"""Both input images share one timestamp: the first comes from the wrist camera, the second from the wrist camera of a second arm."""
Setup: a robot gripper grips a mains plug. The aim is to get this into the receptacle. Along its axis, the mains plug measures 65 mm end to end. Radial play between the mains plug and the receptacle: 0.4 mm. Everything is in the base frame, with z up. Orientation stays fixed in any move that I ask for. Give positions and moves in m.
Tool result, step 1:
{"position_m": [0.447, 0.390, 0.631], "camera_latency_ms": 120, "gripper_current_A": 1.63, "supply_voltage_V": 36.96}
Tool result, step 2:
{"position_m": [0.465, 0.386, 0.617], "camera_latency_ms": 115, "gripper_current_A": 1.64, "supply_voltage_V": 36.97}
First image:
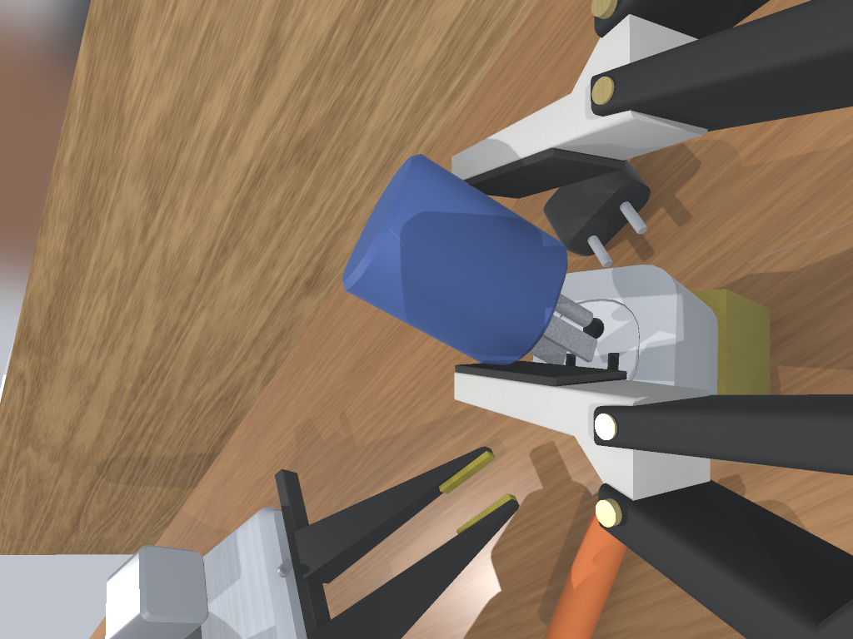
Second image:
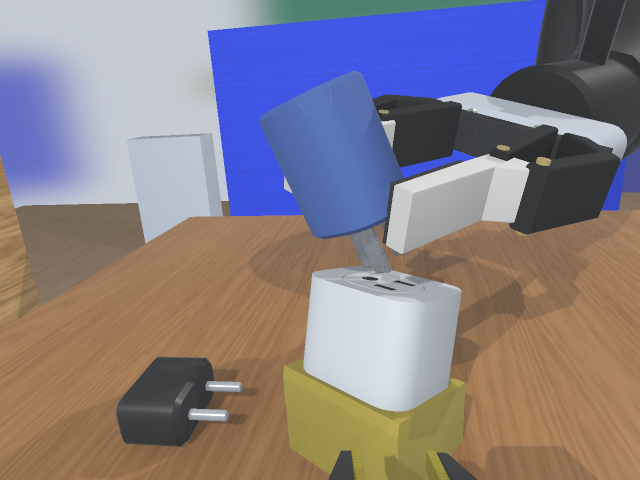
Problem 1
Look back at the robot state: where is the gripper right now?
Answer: [0.465, 0.386, 0.617]
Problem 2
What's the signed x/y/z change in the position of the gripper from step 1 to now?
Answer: [0.018, -0.004, -0.014]
